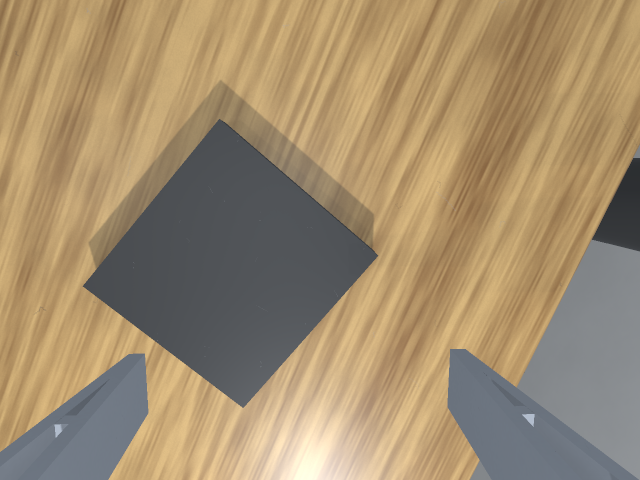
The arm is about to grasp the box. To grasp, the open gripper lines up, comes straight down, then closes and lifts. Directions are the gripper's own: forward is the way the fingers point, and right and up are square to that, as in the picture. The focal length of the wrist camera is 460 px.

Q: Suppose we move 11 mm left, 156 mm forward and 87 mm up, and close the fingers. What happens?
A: The fingers miss it, and close on air.
